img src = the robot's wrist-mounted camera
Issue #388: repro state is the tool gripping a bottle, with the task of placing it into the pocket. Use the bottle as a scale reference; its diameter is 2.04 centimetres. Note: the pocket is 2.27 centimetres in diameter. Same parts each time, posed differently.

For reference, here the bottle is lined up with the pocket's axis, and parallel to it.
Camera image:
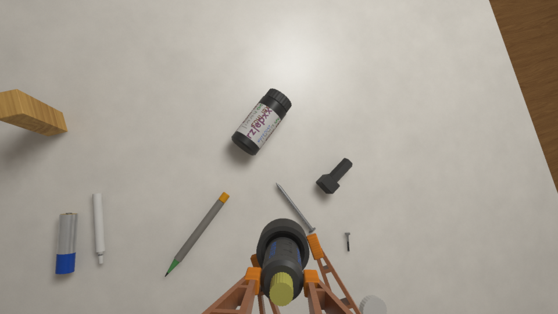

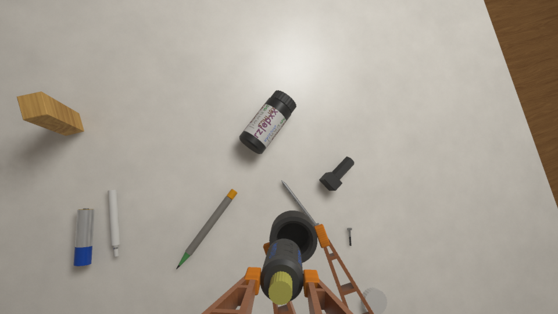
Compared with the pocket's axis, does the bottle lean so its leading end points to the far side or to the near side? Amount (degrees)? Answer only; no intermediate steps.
2 degrees to the far side
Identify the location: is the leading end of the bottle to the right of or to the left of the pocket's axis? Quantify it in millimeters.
6.0 mm left
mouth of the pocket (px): (293, 240)
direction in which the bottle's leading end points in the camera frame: [0.05, 0.02, 1.00]
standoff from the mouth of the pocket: 21.8 mm

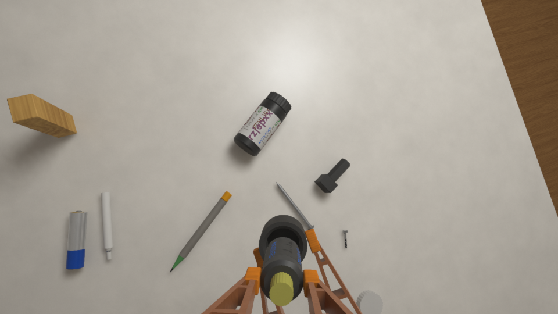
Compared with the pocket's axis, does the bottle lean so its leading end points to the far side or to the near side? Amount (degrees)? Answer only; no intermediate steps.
0 degrees
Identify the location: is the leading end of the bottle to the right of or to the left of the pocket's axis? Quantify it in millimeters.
0.0 mm
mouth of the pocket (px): (283, 246)
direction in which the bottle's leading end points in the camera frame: [0.02, 0.00, 1.00]
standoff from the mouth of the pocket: 18.5 mm

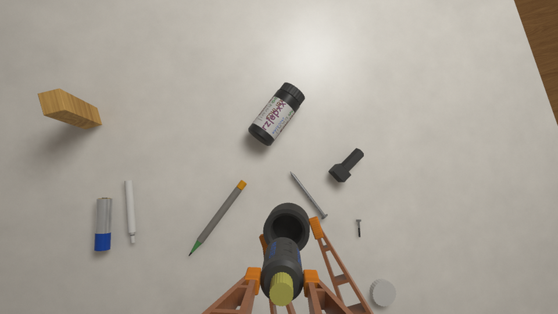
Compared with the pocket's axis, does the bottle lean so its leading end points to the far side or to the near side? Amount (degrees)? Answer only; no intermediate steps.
3 degrees to the far side
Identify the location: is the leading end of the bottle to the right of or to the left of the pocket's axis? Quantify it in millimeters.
1.4 mm right
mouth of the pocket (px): (286, 232)
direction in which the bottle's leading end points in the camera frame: [0.02, 0.00, 1.00]
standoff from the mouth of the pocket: 29.0 mm

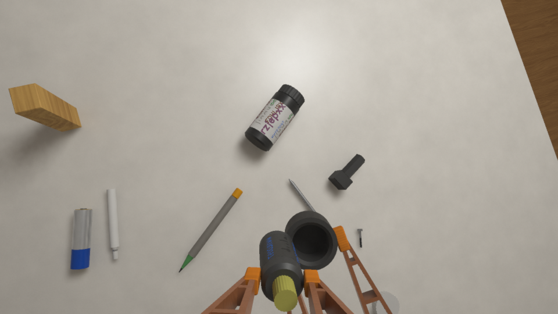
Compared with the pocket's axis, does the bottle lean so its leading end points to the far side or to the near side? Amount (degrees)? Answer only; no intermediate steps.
8 degrees to the near side
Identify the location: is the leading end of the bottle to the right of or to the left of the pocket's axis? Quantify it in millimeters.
21.0 mm left
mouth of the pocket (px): (310, 244)
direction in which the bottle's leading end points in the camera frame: [-0.08, -0.14, 0.99]
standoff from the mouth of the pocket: 1.8 mm

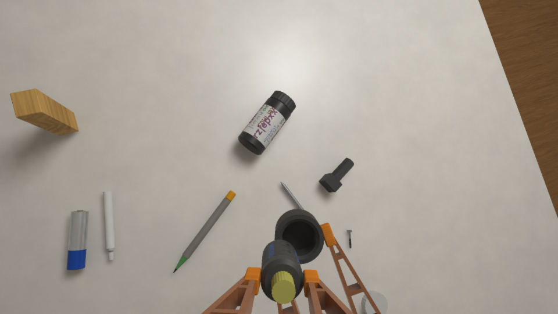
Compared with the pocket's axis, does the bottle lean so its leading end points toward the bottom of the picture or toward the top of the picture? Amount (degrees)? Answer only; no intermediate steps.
2 degrees down
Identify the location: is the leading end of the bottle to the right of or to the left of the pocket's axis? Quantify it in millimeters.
13.0 mm left
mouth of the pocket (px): (299, 239)
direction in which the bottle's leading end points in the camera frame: [-0.03, 0.04, 1.00]
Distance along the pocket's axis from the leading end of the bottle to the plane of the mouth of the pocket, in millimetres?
Hard to tell from nearly end-on: about 3 to 25 mm. A look from the side would settle it.

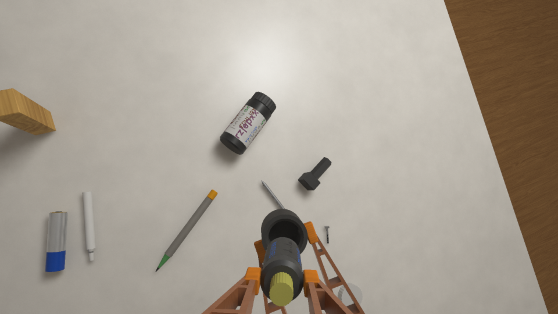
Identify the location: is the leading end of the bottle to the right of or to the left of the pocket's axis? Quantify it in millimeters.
4.4 mm left
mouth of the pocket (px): (284, 237)
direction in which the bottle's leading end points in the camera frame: [0.02, 0.00, 1.00]
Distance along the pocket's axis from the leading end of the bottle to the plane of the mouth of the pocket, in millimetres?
Hard to tell at this size: about 16 to 40 mm. A closer look would settle it.

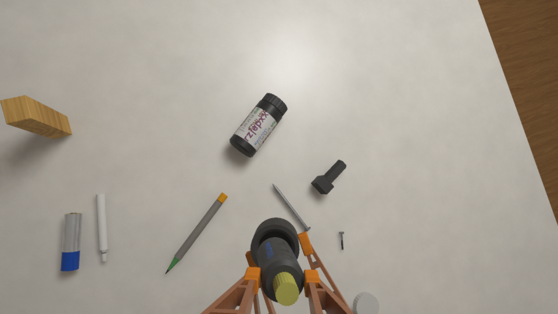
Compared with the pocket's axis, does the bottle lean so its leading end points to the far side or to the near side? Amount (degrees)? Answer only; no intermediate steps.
1 degree to the far side
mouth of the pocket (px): (274, 249)
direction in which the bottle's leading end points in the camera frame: [-0.11, 0.00, 0.99]
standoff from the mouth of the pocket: 17.4 mm
